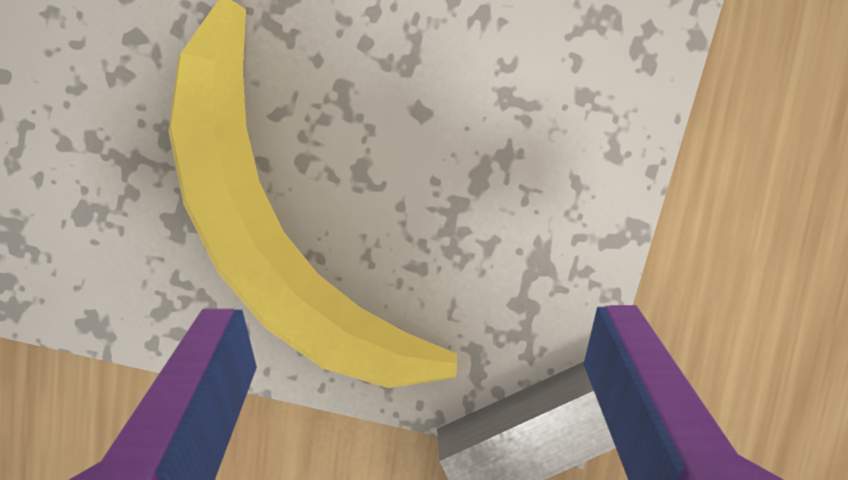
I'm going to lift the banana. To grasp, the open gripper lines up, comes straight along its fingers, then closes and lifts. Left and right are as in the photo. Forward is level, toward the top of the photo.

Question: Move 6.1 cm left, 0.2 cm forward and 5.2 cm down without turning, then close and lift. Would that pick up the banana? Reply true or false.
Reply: false
